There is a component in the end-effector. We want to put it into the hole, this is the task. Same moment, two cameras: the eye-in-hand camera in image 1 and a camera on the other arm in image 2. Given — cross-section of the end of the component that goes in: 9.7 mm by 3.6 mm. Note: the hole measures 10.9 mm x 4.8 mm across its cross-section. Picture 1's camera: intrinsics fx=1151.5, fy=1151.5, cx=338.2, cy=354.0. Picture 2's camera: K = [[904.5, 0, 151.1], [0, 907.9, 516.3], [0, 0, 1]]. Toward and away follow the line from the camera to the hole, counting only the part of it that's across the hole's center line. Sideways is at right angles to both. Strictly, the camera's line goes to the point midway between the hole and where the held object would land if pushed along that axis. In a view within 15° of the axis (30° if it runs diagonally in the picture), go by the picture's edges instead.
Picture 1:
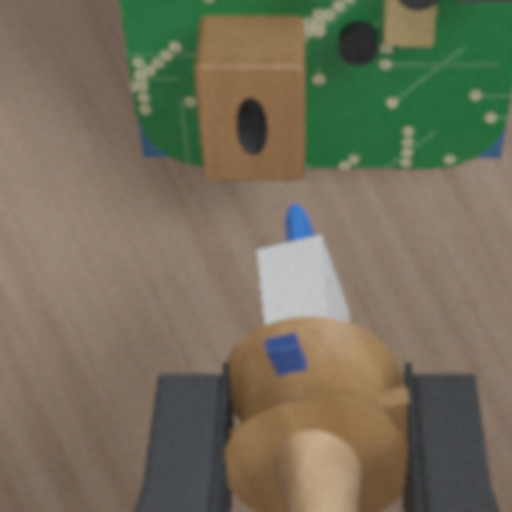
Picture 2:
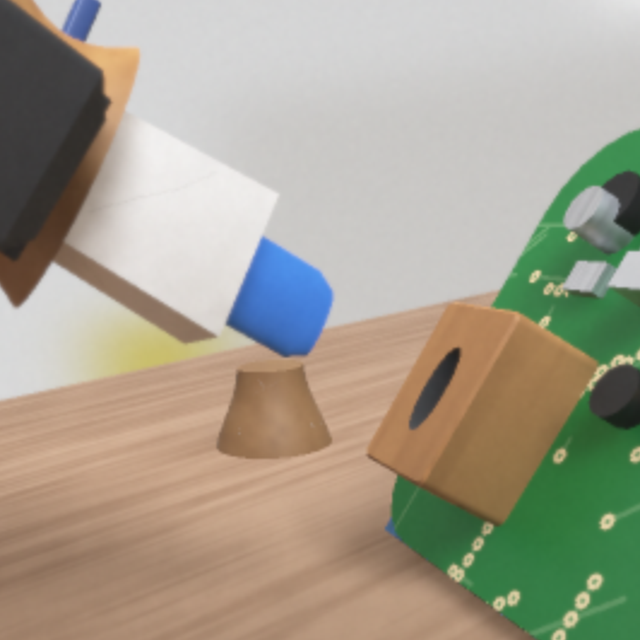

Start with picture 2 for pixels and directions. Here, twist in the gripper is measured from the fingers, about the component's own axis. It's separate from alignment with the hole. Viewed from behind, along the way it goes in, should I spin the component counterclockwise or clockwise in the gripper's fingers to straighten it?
clockwise

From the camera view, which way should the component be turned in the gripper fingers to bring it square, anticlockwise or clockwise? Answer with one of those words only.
clockwise

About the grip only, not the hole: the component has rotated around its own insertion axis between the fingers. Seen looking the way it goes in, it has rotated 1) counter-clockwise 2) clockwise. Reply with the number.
1

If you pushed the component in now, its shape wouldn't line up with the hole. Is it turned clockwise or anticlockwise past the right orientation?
It's turned anticlockwise past it.

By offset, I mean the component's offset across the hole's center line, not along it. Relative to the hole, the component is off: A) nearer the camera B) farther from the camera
A

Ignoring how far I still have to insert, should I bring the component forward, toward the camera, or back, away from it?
I should bring it back.

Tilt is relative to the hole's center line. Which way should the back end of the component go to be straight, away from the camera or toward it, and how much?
Away from the camera, 4 degrees.
